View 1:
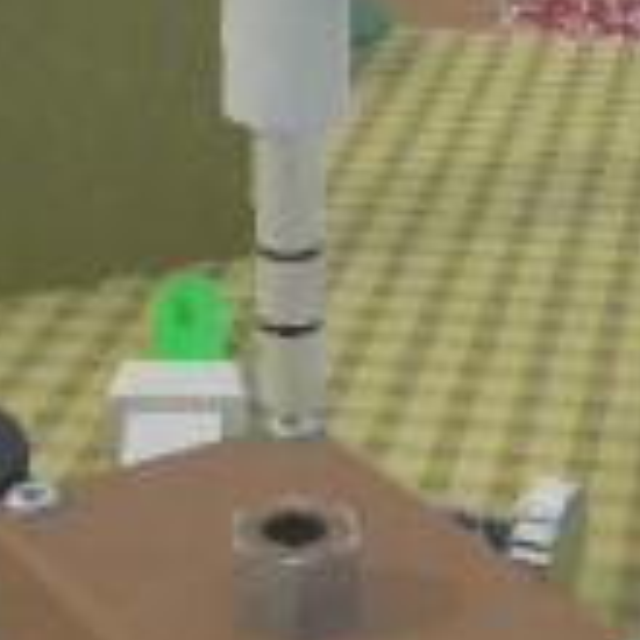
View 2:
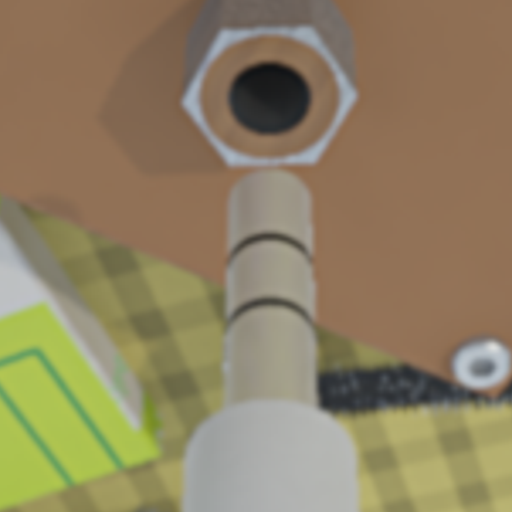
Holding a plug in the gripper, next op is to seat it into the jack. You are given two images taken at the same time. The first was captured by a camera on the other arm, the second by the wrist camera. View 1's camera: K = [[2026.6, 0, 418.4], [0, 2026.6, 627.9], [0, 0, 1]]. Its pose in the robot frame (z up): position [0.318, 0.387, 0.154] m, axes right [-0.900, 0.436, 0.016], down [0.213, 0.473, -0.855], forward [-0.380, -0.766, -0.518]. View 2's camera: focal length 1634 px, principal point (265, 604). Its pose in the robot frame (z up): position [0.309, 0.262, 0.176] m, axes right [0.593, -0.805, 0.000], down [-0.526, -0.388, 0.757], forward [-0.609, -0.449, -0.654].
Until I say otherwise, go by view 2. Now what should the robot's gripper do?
It's lined up and straight, so slide it straight in.
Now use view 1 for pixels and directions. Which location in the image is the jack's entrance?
(294, 529)
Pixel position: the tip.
(291, 407)
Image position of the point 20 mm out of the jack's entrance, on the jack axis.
(290, 350)
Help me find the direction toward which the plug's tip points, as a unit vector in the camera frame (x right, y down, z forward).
[-0.02, 0.86, 0.52]
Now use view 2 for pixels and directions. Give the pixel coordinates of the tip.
(269, 196)
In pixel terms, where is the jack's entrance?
(269, 98)
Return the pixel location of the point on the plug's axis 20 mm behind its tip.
(270, 364)
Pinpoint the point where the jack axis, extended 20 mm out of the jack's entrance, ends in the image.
(269, 244)
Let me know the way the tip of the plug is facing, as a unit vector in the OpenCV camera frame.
[0.00, -0.76, 0.65]
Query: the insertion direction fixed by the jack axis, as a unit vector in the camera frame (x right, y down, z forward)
[0.00, -0.76, 0.65]
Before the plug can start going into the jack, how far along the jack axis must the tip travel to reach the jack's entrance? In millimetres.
14 mm
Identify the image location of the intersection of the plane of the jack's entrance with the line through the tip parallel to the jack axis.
(269, 98)
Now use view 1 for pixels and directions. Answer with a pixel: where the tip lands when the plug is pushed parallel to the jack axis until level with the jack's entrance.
(294, 529)
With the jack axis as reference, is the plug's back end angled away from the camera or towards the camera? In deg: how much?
0.0°
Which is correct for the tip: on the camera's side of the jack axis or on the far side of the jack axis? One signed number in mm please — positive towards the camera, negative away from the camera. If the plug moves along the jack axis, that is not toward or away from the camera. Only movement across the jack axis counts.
0
